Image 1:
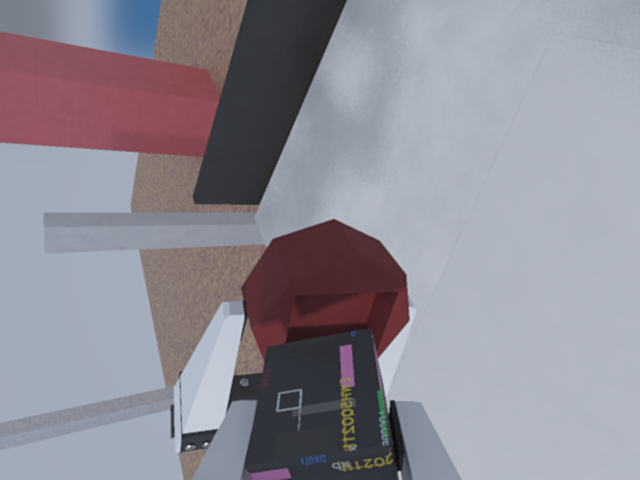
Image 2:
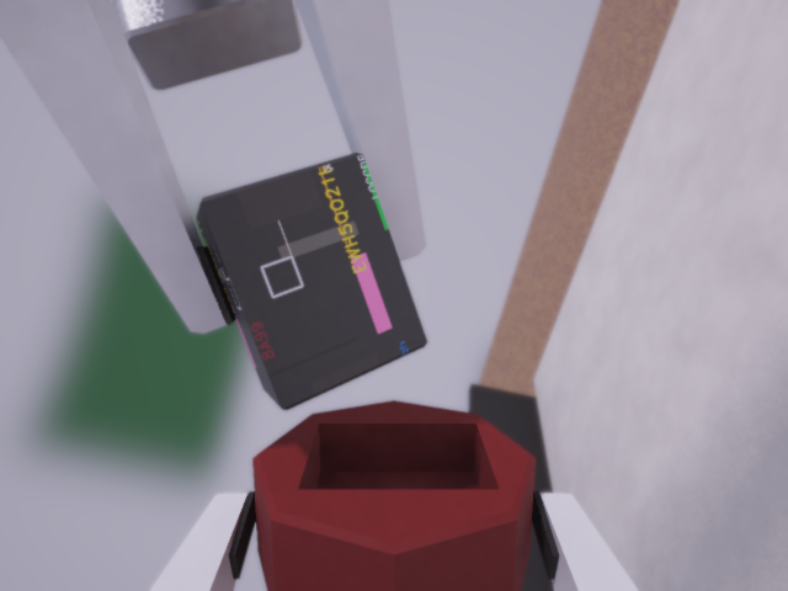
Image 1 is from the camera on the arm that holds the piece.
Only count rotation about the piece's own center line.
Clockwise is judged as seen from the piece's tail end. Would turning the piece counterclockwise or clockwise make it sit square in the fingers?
clockwise
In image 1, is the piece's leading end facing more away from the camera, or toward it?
away
